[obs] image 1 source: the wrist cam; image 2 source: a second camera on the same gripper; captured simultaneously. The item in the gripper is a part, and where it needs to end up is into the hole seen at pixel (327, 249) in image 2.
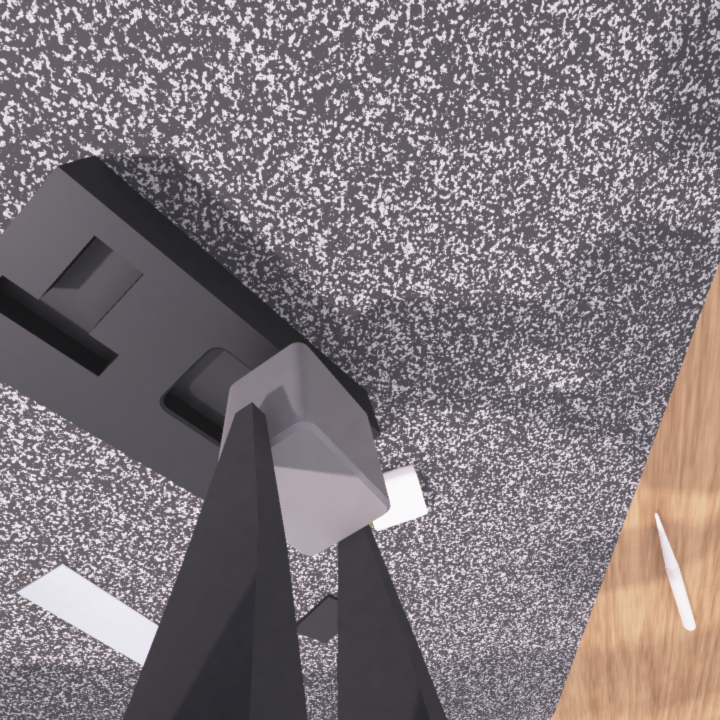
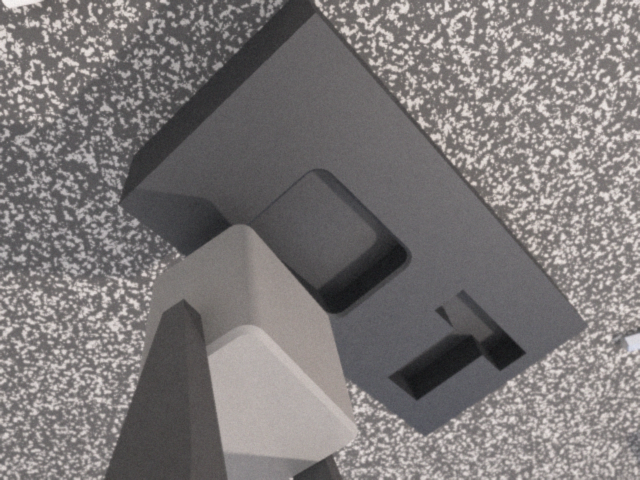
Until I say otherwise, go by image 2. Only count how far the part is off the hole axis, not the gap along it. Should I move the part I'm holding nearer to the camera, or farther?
I should move it nearer.

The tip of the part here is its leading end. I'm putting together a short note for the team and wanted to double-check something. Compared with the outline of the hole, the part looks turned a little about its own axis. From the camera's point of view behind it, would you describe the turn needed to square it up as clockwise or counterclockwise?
Counterclockwise

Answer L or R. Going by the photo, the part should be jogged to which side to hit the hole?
R

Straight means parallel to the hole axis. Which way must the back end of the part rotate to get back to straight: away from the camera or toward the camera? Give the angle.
Away from the camera, 2°

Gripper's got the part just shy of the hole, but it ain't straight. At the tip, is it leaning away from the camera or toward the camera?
Away

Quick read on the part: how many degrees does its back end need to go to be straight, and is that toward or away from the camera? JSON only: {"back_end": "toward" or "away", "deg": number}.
{"back_end": "away", "deg": 2}
